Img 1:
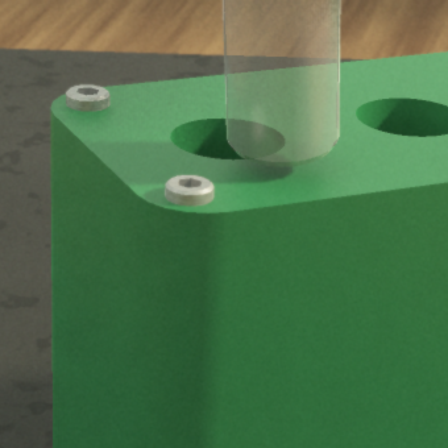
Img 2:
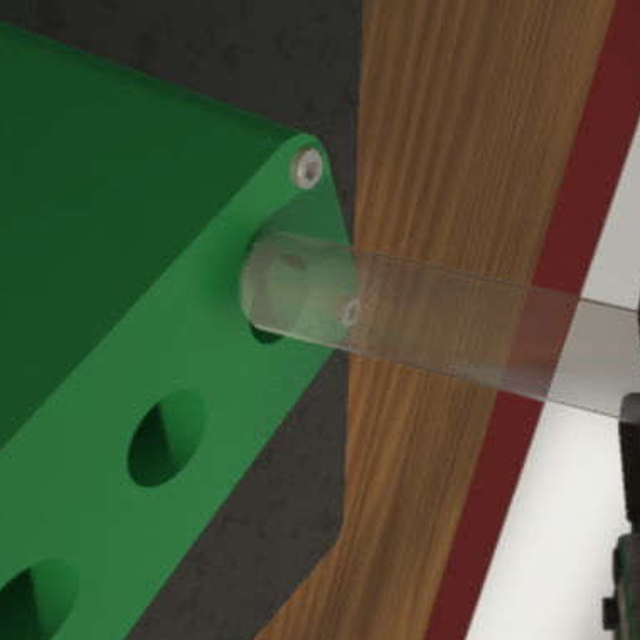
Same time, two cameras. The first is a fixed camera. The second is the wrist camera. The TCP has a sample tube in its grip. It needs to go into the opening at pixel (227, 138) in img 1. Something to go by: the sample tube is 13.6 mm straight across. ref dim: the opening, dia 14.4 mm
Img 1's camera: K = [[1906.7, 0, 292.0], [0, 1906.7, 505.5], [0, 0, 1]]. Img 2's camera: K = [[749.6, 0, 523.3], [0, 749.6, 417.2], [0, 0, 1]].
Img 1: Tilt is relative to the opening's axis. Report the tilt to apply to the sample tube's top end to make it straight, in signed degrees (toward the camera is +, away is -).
-8°
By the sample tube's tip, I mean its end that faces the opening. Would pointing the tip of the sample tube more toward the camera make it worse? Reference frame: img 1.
No
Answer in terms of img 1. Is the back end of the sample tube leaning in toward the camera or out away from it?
toward
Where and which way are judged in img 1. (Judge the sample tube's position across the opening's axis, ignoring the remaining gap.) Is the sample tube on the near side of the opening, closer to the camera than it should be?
Yes
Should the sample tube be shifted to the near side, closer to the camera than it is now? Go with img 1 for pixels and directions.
No
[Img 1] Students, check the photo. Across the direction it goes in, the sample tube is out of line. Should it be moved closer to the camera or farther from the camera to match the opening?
Farther
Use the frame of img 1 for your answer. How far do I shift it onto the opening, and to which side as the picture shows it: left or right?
6.8 mm to the left
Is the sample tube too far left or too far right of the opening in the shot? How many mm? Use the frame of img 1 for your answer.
Right, 6.8 mm
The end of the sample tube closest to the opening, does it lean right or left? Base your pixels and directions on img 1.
It leans right.
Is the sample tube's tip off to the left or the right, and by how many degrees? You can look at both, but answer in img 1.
The right, 4°
